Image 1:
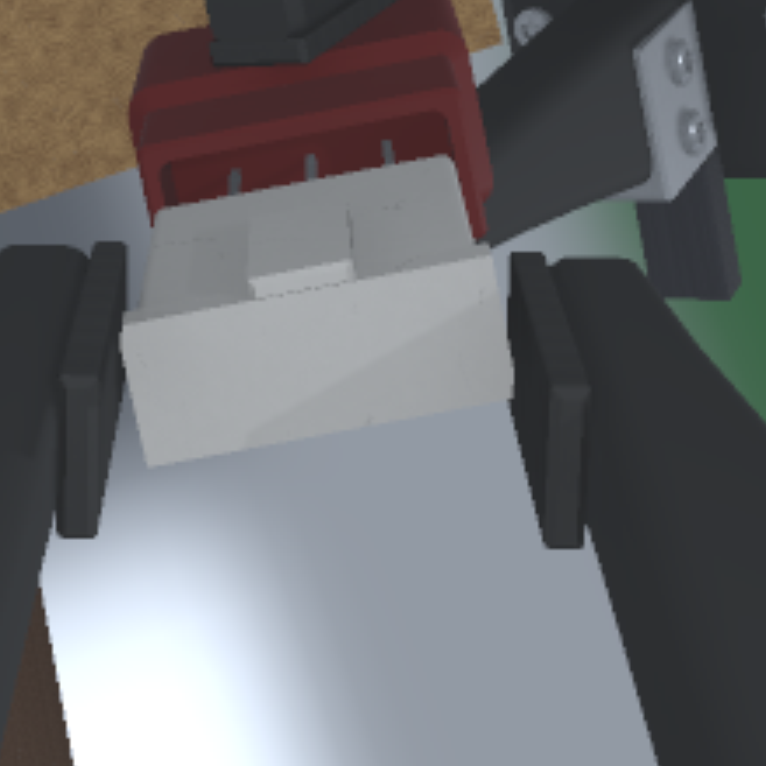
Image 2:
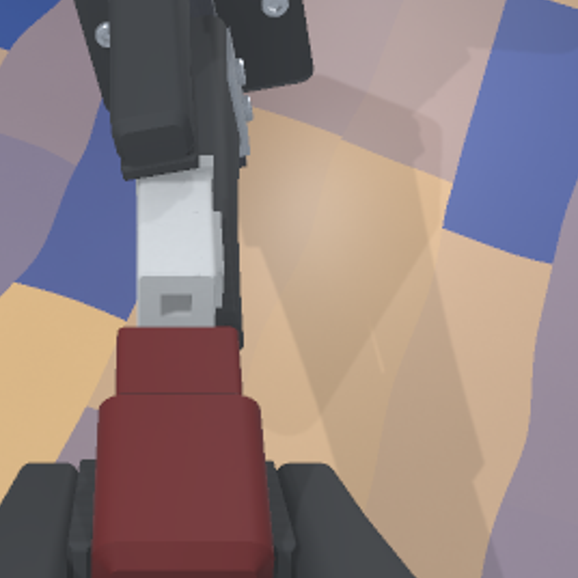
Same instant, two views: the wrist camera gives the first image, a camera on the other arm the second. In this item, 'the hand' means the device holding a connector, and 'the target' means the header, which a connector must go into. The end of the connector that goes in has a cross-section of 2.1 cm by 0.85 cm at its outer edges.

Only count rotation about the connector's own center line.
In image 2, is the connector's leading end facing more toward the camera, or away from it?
toward
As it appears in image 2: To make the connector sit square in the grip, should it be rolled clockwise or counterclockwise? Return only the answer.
counterclockwise
